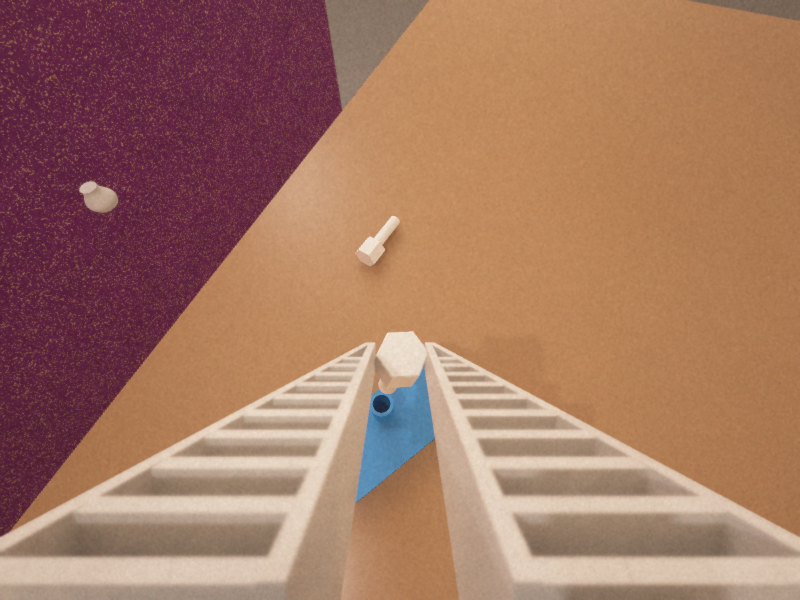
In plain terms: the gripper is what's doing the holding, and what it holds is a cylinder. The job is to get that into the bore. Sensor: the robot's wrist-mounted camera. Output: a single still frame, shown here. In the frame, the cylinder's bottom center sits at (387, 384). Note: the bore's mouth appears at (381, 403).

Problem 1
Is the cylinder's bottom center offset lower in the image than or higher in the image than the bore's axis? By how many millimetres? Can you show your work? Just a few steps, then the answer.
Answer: Bottom at (387, 384), bore at (381, 403)
Gap along the axis ≈ 41.4 mm
Pushed straight in, it lands at (389, 399)
Its miss has a component of 3.9 px up in the image
Scale that way ≈ 1.59 px/mm
Offset = 3.9 / 1.59 = 2.5 mm
Answer: Higher, 2.5 mm
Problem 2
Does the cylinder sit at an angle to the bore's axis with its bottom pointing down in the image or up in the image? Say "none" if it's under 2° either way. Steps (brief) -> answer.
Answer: Bottom at (387, 384)
50 mm back along its center line: (401, 356)
If it were straight, that would be at (383, 356)
The difference has a component of 0.5 px up in the image
At about 2.35 px/mm, that's 0.5 / 2.35 = 0.2 mm
Its tail end leans asin(0.2 / 50) = 0° that way
Answer: none
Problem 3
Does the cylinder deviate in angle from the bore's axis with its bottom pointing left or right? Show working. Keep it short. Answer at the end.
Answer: Bottom at (387, 384)
50 mm back along its center line: (401, 356)
If it were straight, that would be at (383, 356)
The difference has a component of 17.9 px right
At about 2.43 px/mm, that's 17.9 / 2.43 = 7.4 mm
Its tail end leans asin(7.4 / 50) = 9° that way, so its bottom points left
Answer: Left
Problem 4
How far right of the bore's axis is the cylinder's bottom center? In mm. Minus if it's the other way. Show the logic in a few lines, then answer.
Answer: Bottom at (387, 384), bore at (381, 403)
Gap along the axis ≈ 41.4 mm
Pushed straight in, it lands at (389, 399)
Its miss has a component of 8.1 px right
Scale that way ≈ 1.55 px/mm
Offset = 8.1 / 1.55 = 5.2 mm
Answer: 5.2
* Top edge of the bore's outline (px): (381, 394)
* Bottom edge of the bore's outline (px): (381, 412)
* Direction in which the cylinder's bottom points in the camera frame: [-0.15, 0.45, 0.88]
